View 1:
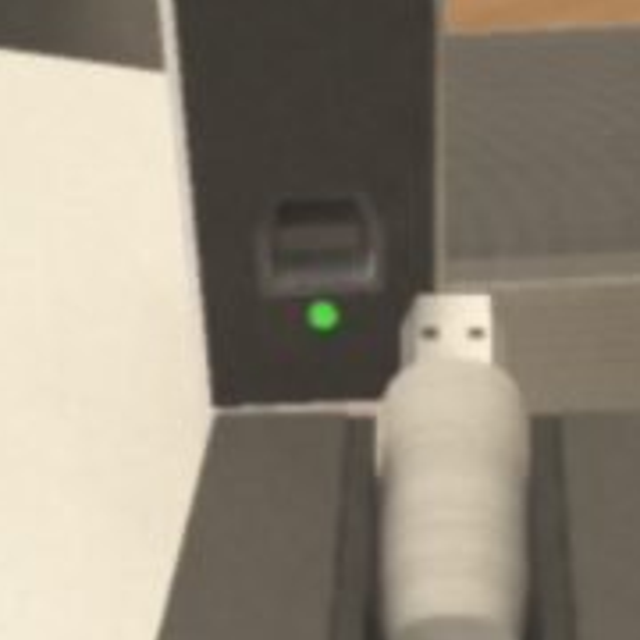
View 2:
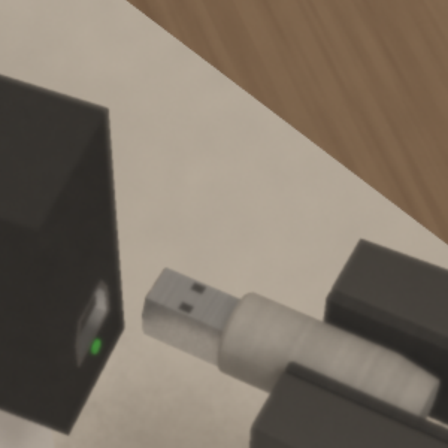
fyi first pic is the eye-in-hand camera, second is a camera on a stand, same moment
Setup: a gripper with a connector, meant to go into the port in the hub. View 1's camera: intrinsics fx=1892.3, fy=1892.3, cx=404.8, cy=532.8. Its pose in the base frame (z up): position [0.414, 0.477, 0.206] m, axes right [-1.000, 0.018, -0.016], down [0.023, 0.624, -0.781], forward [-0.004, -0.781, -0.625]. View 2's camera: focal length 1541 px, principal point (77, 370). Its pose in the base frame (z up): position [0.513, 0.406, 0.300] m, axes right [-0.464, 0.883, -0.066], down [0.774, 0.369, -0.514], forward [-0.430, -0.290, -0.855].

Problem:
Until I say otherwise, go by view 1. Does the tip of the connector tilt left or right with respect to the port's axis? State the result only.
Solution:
right

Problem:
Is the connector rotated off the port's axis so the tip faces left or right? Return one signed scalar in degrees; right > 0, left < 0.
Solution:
5

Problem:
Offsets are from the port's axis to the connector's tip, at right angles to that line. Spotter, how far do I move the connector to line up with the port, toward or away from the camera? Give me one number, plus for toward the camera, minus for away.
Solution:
+7 mm

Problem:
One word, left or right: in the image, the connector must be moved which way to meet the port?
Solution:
left

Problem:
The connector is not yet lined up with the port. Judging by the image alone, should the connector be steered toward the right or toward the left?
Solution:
Toward the left

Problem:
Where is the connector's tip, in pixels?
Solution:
(453, 333)

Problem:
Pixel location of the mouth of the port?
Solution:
(319, 242)

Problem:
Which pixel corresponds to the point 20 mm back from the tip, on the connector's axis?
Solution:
(453, 486)

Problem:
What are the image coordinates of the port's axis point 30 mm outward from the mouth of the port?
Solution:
(334, 469)

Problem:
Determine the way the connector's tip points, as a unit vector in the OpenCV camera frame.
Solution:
[0.02, -0.63, 0.78]

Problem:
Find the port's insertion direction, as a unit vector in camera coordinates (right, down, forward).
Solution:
[-0.07, -0.62, 0.78]

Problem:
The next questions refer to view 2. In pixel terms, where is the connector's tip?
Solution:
(155, 296)

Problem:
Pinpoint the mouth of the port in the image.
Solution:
(91, 319)

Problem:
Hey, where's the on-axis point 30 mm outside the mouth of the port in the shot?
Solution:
(307, 395)

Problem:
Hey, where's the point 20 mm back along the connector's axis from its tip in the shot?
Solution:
(287, 354)

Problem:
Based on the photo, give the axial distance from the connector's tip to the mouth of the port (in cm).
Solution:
0.5

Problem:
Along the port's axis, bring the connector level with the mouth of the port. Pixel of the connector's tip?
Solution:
(125, 286)

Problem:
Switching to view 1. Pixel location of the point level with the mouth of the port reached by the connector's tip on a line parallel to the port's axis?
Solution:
(448, 302)
